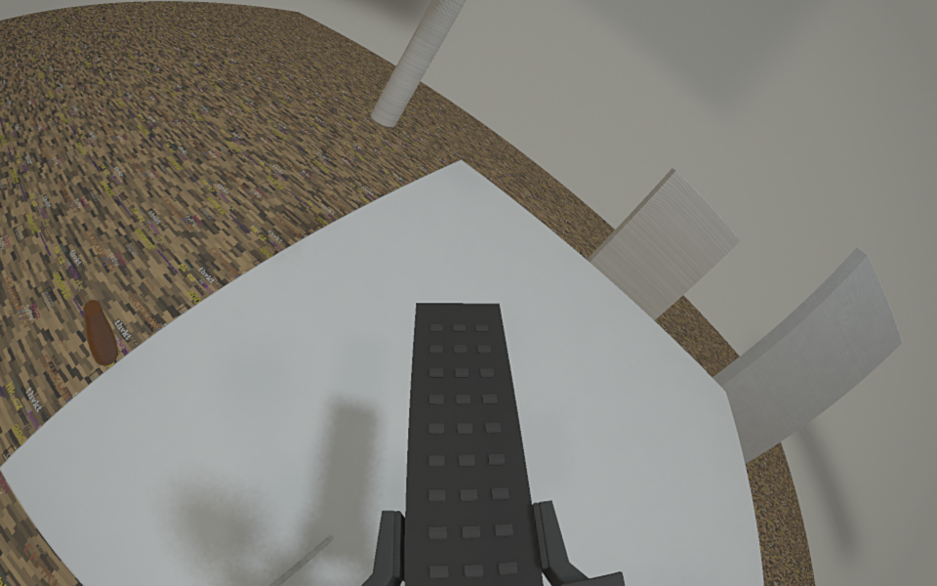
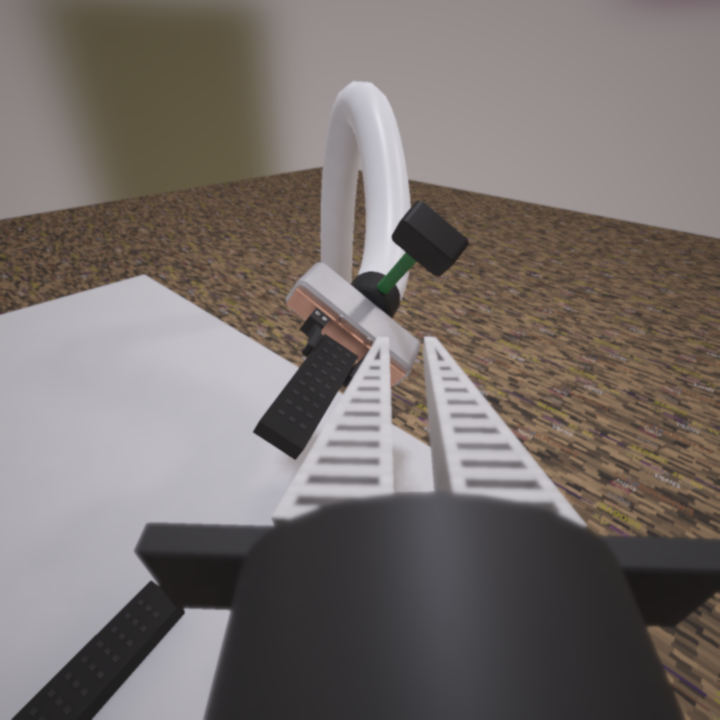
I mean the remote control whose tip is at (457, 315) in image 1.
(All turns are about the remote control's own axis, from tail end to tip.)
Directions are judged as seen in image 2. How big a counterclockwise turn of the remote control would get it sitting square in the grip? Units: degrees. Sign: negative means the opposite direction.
-6

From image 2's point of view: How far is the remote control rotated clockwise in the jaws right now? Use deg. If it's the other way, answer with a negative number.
-6

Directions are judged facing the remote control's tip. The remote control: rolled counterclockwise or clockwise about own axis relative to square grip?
Counterclockwise

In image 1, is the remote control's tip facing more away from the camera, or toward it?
Away

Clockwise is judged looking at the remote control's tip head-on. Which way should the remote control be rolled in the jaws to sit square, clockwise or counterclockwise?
Clockwise
